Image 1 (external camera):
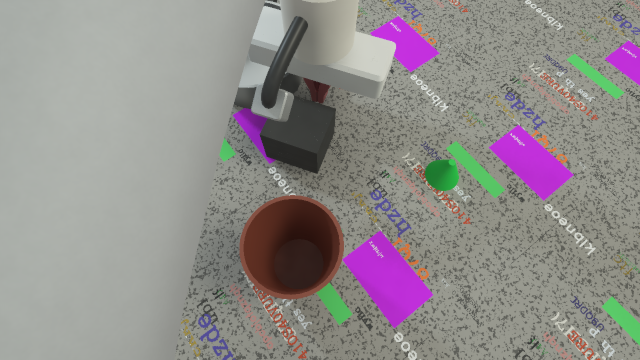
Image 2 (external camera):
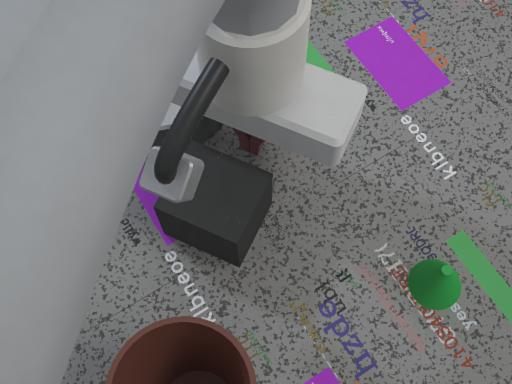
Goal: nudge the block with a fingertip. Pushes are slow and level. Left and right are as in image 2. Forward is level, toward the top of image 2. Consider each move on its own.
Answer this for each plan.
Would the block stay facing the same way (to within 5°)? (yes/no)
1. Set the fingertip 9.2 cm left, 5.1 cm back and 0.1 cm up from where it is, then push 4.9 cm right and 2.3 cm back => no
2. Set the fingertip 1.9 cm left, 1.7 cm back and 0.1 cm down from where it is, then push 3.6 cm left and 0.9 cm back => no
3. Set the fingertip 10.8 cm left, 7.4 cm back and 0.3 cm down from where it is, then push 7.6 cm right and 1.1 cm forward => no
